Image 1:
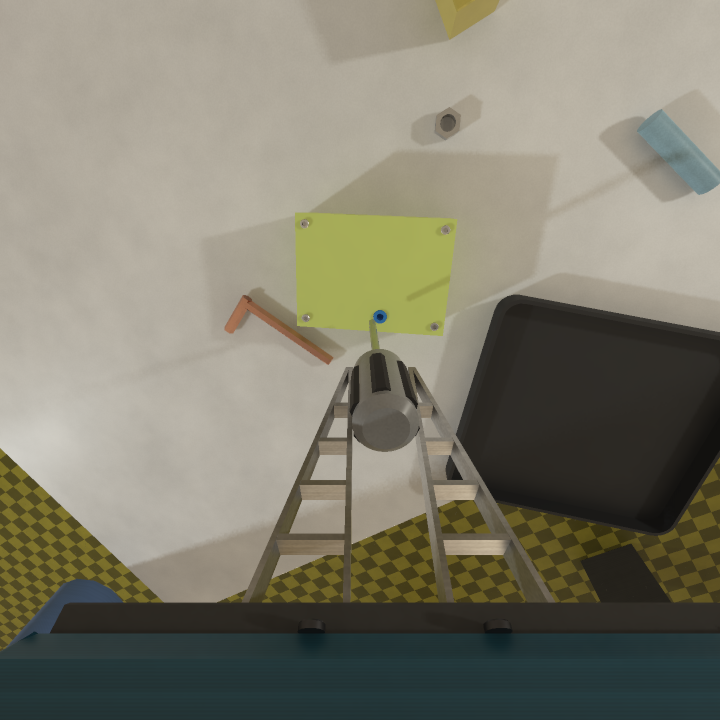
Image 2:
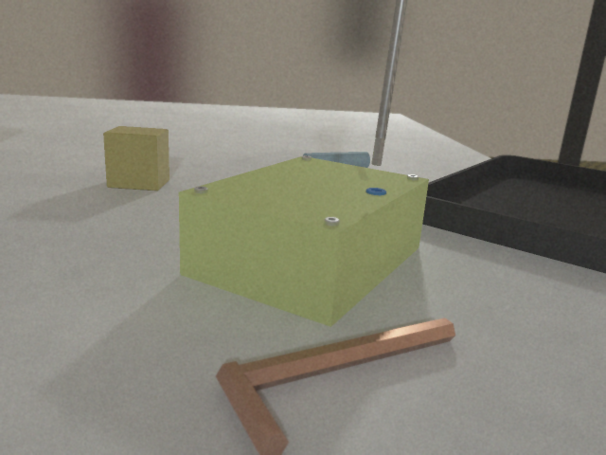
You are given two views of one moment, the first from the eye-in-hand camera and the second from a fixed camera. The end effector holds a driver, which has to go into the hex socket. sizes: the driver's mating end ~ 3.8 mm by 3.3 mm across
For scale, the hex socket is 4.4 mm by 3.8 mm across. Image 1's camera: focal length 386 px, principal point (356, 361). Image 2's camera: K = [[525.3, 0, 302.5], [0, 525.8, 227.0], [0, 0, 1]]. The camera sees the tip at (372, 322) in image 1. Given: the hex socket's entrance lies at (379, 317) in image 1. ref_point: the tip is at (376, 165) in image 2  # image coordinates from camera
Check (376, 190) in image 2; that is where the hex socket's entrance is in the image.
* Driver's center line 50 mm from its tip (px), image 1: (376, 353)
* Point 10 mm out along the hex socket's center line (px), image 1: (378, 321)
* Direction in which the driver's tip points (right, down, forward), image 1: [0.00, -0.37, 0.93]
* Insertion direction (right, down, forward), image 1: [0.11, -0.36, 0.92]
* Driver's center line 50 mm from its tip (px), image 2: (398, 22)
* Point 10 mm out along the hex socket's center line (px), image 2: (379, 164)
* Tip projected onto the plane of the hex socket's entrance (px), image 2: (373, 192)
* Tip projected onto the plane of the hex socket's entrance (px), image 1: (373, 317)
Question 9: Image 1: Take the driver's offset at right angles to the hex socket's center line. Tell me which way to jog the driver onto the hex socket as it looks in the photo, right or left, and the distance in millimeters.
Right, 3.6 millimeters
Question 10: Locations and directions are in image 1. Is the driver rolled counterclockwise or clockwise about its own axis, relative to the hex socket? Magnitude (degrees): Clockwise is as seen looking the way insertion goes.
Hard to tell from this view: probably between 27 degrees clockwise and 9 degrees counterclockwise. A closer look or another angle would help.
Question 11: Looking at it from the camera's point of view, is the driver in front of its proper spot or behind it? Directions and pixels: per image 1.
behind
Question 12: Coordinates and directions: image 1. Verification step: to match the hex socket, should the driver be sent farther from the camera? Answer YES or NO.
NO
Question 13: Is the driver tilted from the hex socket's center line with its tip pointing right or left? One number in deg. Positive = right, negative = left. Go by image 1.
-6
